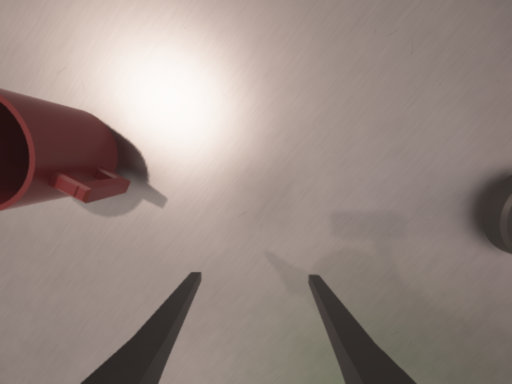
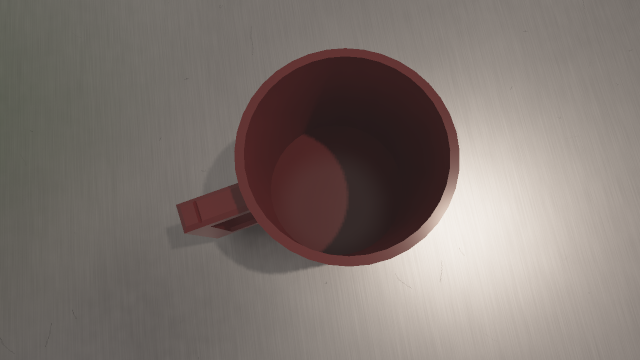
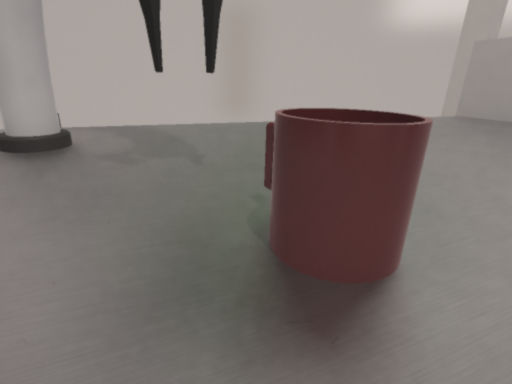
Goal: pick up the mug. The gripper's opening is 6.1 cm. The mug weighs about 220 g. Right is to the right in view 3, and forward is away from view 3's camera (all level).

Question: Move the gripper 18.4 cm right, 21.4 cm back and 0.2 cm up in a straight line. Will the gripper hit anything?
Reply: No
